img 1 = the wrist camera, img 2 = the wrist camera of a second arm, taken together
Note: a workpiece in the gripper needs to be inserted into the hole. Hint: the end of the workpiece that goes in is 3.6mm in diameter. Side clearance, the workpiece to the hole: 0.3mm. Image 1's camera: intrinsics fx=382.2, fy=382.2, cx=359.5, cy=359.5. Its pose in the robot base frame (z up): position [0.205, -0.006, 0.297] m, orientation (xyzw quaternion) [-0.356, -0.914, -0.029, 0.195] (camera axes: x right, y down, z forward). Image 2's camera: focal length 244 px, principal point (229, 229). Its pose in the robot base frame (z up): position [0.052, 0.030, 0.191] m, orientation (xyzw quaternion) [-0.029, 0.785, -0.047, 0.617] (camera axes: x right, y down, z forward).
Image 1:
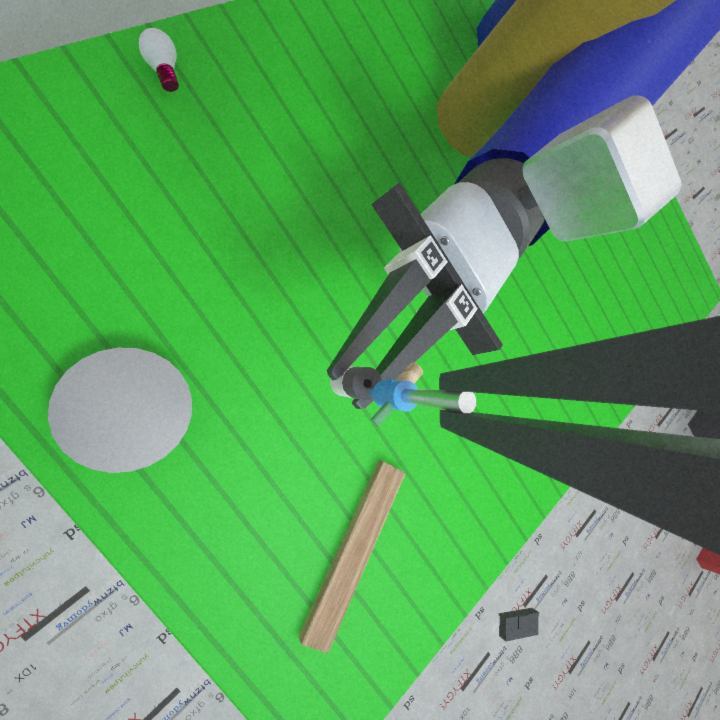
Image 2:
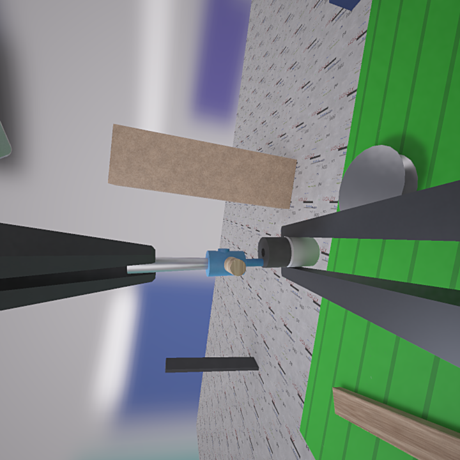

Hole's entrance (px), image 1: (367, 383)
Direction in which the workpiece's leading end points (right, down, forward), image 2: [0.97, 0.01, 0.26]
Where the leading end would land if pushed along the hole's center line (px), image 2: (262, 262)
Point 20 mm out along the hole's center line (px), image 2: (219, 253)
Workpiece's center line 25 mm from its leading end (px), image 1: (406, 395)
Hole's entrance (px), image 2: (263, 252)
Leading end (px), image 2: (262, 262)
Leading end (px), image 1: (373, 392)

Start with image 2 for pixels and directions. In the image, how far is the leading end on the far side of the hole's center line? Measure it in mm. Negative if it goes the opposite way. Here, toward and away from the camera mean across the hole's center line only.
+1
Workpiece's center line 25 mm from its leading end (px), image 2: (207, 263)
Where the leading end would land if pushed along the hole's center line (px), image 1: (372, 392)
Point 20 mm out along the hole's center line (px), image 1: (392, 386)

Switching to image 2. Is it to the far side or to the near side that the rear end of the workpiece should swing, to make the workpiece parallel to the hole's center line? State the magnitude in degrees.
0.8° to the far side

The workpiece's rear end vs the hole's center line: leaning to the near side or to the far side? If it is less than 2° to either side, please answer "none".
none
